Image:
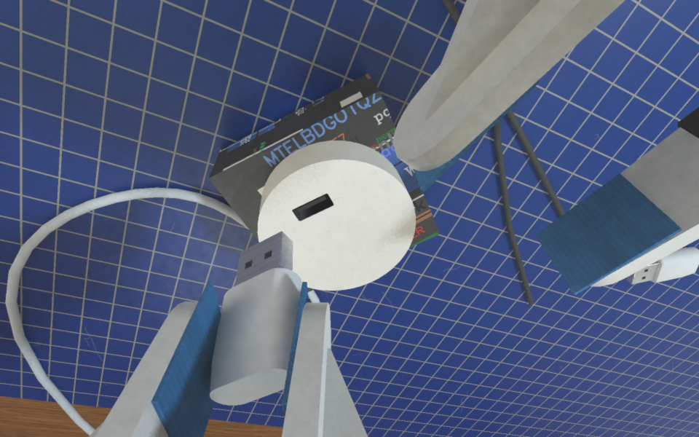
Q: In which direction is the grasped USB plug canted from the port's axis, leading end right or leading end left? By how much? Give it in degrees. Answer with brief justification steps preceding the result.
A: Leading end at [266, 246]
30 mm back along its center line: [254, 371]
If it were straight, that would be at [255, 356]
The difference has a component of 2.6 px left
At about 6.05 px/mm, that's 2.6 / 6.05 = 0.4 mm
Its rear end leans asin(0.4 / 30) = 1° that way, so its leading end points right
=> right, 1°

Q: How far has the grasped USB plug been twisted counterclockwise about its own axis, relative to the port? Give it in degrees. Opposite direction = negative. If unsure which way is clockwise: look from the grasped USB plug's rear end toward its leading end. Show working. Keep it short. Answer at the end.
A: Across its leading end, its midline runs from [246, 257] to [288, 236]
Matched to the port, that would run from [244, 255] to [289, 237]
So it's rolled about 6° counterclockwise
=> 6

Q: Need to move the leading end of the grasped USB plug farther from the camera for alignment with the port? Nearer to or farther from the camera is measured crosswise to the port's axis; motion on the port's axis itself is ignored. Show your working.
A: Leading end at [266, 246], port at [313, 207]
Gap along the axis ≈ 29.5 mm
Pushed straight in, it lands at [272, 185]
Its miss has a component of 21.0 px closer to the camera
Scale that way ≈ 2.88 px/mm
Offset = 21.0 / 2.88 = 7.3 mm
=> yes

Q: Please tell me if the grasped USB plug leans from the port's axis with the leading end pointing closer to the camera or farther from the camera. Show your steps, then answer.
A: Leading end at [266, 246]
30 mm back along its center line: [254, 371]
If it were straight, that would be at [255, 356]
The difference has a component of 16.7 px farther from the camera
At about 3.76 px/mm, that's 16.7 / 3.76 = 4.4 mm
Its rear end leans asin(4.4 / 30) = 8° that way, so its leading end points closer to the camera
=> closer

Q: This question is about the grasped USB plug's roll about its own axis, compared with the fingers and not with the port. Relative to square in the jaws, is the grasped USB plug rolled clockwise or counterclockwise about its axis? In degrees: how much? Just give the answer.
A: counterclockwise, 30°
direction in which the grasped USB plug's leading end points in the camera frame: [-0.09, -0.66, 0.74]
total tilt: 9°
